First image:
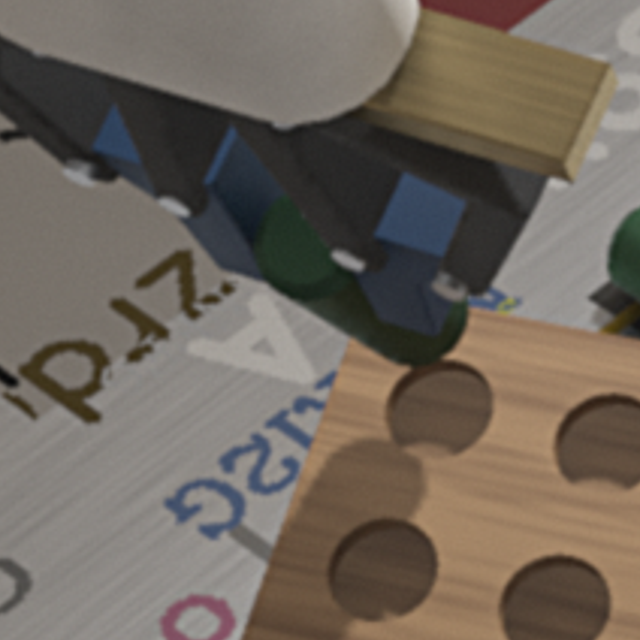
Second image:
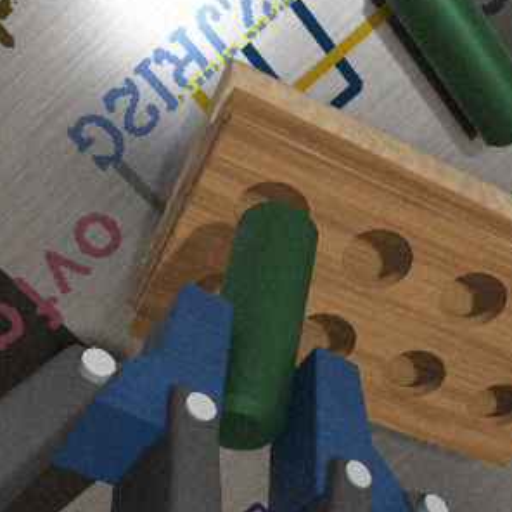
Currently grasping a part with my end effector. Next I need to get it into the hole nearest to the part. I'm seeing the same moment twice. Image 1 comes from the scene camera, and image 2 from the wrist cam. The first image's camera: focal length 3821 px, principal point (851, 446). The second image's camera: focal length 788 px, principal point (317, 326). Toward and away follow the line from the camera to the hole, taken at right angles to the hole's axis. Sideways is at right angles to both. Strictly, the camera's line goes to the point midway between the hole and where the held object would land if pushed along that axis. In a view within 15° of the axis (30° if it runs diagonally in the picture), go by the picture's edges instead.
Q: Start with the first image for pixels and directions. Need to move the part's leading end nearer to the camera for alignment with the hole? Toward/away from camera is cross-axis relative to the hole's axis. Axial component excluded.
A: Yes

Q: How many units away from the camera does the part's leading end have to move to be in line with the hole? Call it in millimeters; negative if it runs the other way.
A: -6.6

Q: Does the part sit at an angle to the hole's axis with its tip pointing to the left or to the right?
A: Right

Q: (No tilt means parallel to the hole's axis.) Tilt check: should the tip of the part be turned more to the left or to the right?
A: left

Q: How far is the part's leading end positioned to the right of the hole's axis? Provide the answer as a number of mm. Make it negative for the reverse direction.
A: +3.7

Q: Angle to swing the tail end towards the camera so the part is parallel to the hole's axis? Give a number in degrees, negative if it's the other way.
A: -10

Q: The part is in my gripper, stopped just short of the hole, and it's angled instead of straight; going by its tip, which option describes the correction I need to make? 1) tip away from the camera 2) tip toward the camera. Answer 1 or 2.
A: 2
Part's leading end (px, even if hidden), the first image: (421, 316)
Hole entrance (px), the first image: (439, 408)
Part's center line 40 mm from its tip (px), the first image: (328, 254)
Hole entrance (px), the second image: (272, 214)
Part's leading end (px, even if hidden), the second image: (279, 225)
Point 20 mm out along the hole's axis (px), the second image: (270, 265)
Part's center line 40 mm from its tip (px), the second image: (243, 386)
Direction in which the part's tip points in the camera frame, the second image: [0.13, -0.78, 0.62]
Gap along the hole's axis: 16.4 mm
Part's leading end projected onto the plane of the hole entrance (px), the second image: (280, 186)
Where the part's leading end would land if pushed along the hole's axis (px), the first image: (444, 365)

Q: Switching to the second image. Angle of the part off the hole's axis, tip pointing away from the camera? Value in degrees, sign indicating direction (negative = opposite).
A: -13

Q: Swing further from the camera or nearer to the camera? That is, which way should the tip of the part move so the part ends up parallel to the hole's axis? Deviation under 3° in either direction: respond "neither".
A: Further
